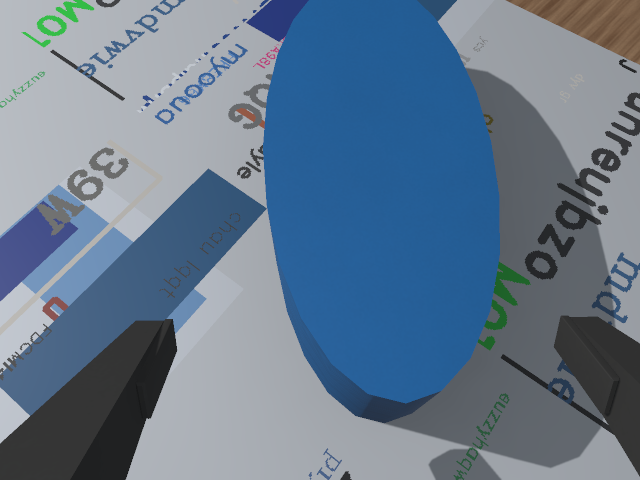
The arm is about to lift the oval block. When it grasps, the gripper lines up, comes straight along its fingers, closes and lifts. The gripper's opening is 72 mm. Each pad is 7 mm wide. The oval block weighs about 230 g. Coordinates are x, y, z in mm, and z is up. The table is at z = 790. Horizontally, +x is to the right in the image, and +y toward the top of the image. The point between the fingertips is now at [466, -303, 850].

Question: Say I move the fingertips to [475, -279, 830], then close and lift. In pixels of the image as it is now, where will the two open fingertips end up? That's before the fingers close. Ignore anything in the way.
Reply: [241, 255] and [536, 253]

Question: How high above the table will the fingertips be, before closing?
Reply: 40 mm

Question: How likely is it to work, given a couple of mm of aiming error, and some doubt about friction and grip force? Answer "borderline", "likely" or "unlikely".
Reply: borderline
